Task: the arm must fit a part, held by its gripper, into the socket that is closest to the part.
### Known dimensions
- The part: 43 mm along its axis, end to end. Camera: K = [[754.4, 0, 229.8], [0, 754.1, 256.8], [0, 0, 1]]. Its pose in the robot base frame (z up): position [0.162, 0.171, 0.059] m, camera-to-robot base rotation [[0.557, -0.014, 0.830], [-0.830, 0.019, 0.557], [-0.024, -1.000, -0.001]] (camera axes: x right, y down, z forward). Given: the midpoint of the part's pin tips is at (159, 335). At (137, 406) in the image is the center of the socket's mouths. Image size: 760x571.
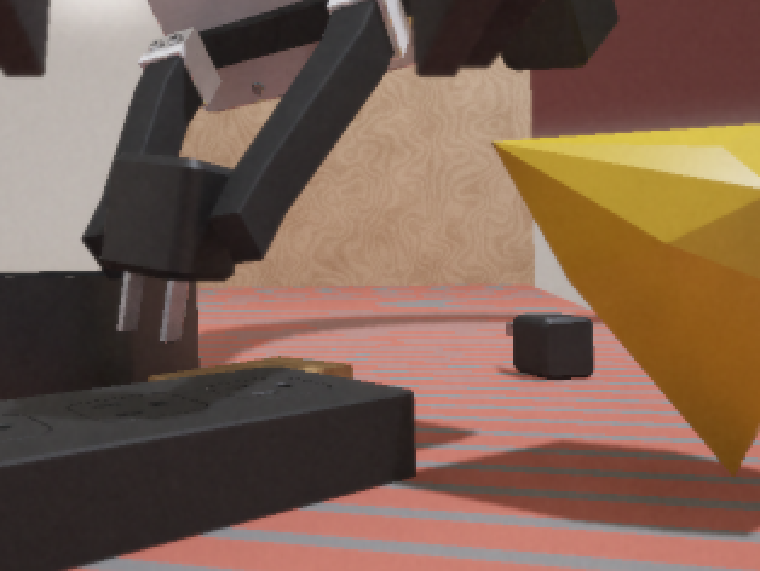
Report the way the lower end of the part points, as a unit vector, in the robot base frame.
[-0.05, 0.16, -0.99]
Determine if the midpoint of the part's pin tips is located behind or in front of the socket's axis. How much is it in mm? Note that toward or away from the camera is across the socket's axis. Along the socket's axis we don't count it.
Hard to tell from this view: somewhere between 7.0 mm in front and 6.0 mm behind. I'd look again from closer, or from another side.
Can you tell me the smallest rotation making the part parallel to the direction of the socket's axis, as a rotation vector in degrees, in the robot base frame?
[-9, -3, 0]
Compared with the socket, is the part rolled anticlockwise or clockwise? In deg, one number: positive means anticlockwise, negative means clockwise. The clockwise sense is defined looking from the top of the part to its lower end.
26.6
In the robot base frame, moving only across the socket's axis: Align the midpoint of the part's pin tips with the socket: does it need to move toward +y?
Yes
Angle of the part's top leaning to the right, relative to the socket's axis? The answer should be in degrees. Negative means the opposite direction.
8.8
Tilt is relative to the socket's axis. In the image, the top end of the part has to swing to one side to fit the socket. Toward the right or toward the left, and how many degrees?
Toward the left, 8.8°
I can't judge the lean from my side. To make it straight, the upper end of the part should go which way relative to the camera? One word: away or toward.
away
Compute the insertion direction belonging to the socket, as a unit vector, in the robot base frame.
[0.00, 0.00, -1.00]
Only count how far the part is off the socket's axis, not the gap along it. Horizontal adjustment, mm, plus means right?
-5.8 mm
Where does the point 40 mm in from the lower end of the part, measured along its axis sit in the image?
(181, 175)
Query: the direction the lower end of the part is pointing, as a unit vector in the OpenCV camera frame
[-0.14, 0.99, 0.04]
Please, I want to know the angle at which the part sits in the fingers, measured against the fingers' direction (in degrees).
46.6 degrees
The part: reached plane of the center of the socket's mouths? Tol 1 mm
No
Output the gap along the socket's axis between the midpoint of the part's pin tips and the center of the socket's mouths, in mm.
16.9 mm
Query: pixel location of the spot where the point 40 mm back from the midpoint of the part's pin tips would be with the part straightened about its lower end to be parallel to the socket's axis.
(156, 174)
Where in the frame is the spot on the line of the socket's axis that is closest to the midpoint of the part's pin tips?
(136, 337)
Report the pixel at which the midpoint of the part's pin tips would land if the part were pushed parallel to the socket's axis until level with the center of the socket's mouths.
(161, 403)
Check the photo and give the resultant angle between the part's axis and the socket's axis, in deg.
9.5 degrees
